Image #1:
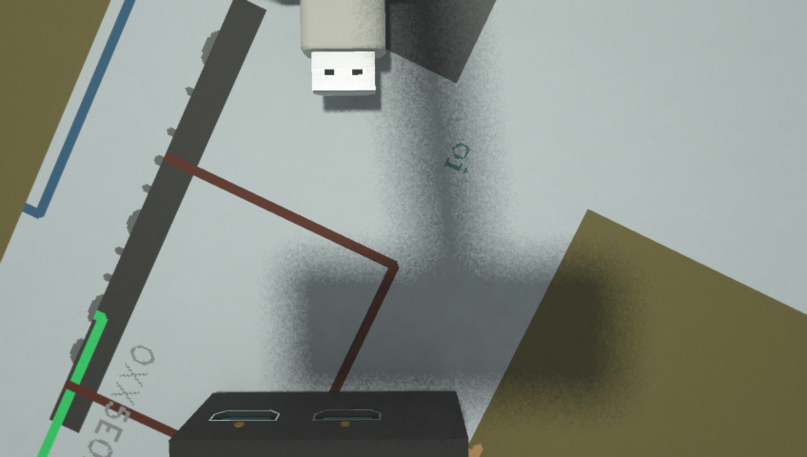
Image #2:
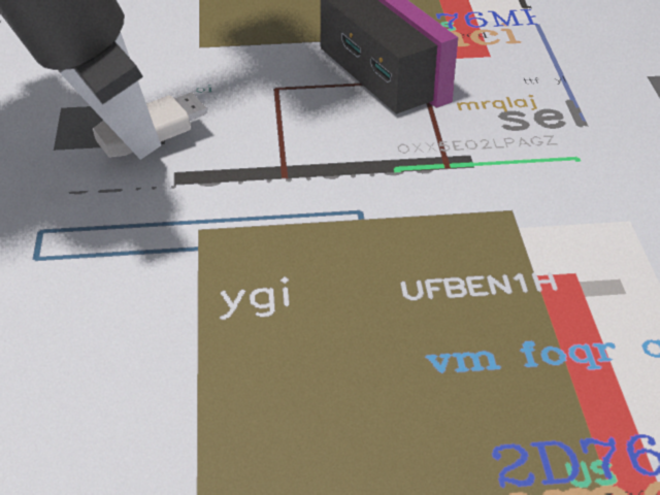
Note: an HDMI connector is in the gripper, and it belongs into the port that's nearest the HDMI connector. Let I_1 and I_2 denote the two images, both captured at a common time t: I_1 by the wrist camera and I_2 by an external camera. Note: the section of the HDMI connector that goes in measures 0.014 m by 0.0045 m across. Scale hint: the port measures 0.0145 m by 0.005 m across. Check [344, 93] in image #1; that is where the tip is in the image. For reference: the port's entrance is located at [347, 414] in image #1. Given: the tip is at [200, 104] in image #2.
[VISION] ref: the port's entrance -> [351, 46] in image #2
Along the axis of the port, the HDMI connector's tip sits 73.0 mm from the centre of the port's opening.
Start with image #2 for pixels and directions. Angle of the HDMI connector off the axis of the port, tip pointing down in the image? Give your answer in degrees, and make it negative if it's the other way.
-3

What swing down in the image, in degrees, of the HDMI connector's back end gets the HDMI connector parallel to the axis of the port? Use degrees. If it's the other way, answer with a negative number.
-3

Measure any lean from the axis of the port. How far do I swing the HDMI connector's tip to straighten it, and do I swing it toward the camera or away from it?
2°, away from the camera

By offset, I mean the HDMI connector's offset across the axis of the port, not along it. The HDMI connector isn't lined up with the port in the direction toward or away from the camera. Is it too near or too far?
Too far
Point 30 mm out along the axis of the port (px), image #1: [345, 285]
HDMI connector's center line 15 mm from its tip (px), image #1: [343, 26]
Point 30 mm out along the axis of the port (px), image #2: [291, 65]
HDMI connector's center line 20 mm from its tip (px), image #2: [155, 121]
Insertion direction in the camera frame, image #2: [0.85, -0.35, 0.38]
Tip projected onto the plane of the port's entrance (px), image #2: [350, 54]
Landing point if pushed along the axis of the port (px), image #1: [350, 407]

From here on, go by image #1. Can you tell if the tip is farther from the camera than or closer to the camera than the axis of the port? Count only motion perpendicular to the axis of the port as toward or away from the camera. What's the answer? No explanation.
Farther
